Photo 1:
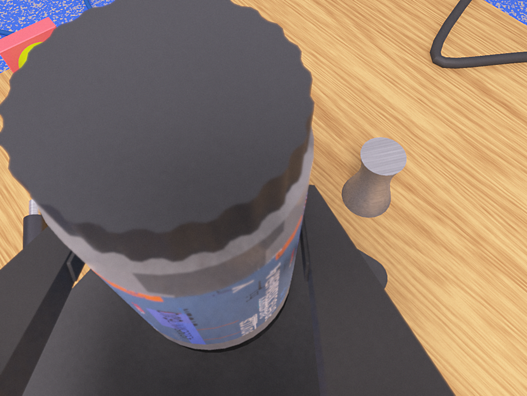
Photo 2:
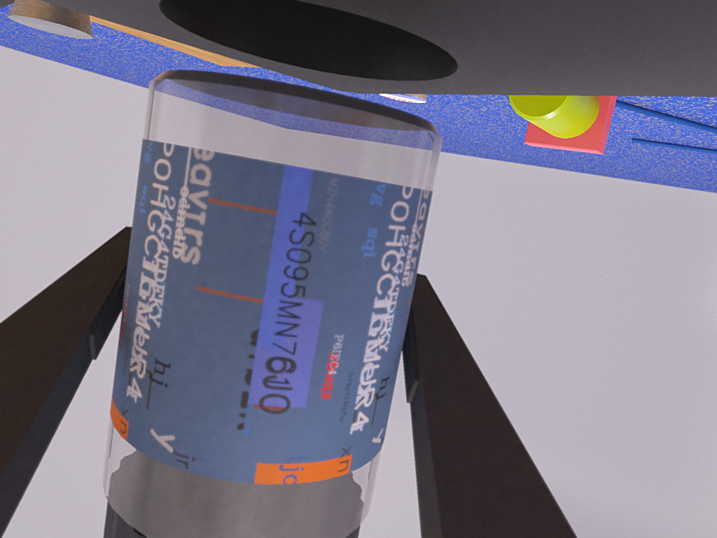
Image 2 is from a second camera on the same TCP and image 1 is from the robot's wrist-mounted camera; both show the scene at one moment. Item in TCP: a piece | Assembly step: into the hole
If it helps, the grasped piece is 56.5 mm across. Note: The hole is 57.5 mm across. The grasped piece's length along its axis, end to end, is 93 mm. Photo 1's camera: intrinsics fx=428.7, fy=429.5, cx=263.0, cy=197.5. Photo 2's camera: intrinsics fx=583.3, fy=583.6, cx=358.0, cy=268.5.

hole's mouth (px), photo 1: (216, 275)
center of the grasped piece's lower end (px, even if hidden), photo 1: (213, 269)
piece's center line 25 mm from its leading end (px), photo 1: (205, 242)
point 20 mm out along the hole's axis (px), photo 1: (211, 256)
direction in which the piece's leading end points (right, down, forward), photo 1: [0.00, 0.48, 0.88]
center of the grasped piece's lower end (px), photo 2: (302, 104)
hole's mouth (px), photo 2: (312, 44)
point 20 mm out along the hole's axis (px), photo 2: (296, 147)
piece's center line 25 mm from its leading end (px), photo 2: (282, 229)
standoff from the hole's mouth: 11.7 mm
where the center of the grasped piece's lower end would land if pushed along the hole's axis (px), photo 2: (312, 43)
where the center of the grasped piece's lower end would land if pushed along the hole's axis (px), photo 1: (216, 279)
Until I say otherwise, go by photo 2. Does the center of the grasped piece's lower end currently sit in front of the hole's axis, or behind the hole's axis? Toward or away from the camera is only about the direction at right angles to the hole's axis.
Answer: in front
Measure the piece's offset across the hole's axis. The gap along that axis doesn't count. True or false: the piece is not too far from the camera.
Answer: True
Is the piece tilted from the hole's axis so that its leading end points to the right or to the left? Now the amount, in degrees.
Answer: 0 deg
